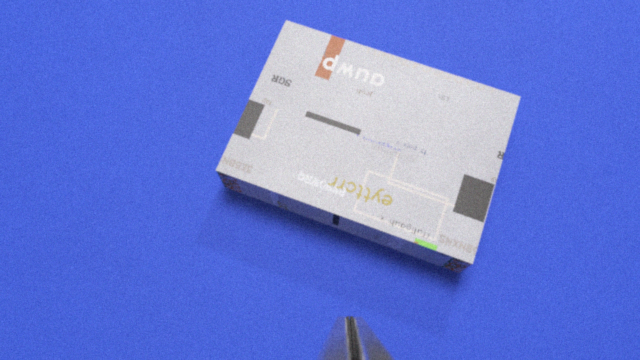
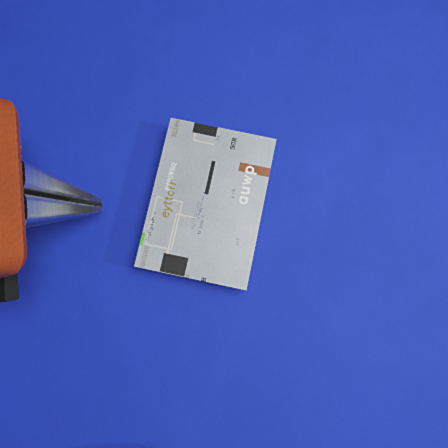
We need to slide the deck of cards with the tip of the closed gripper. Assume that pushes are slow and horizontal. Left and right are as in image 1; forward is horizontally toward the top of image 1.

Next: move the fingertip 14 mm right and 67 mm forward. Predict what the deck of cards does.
It slides, and turns counterclockwise by about 20° (seen from above).

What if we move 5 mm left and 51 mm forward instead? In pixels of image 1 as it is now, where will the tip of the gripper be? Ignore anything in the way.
[331, 176]
